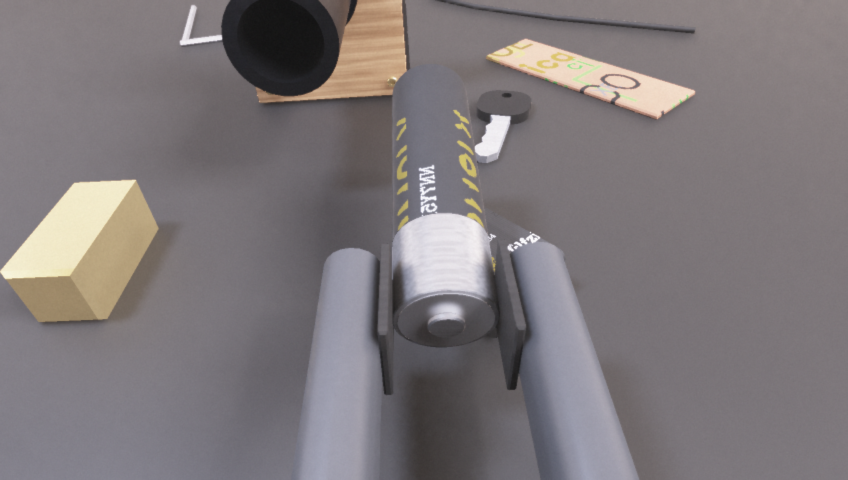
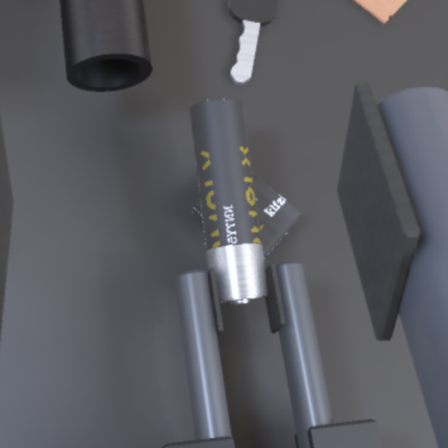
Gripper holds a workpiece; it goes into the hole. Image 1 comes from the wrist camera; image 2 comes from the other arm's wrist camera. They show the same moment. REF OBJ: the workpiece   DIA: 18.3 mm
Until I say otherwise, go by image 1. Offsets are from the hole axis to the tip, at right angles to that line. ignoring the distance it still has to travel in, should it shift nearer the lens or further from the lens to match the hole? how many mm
nearer the lens, 2.0 mm
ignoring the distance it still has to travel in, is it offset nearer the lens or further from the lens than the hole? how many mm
further from the lens, 2.0 mm
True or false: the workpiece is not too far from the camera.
False
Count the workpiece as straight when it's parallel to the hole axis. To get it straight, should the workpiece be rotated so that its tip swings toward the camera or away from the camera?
Away from the camera
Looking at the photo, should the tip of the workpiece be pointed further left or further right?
It should be pointed further right.
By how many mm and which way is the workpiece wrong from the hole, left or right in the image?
37.5 mm right
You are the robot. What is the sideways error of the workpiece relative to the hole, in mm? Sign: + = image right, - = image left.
+37.5 mm
